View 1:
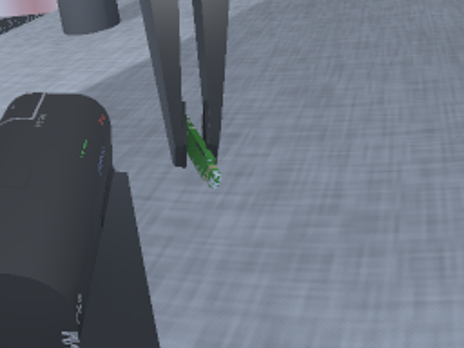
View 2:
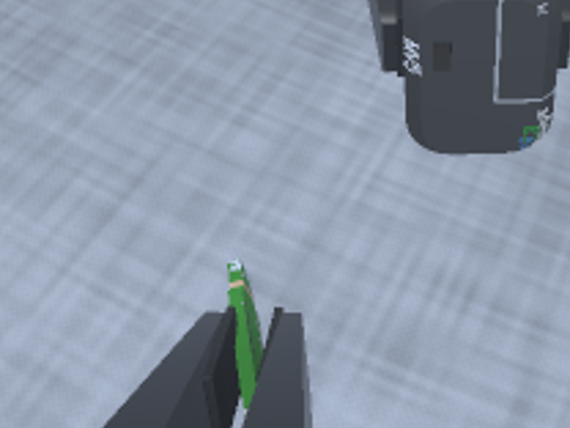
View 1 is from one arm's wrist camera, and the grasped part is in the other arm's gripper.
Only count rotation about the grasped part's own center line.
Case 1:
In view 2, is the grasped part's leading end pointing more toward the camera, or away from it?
Away
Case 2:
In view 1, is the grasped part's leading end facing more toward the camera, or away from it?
Toward
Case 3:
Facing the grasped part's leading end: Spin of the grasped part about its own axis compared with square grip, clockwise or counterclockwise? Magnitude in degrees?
Clockwise, 10°
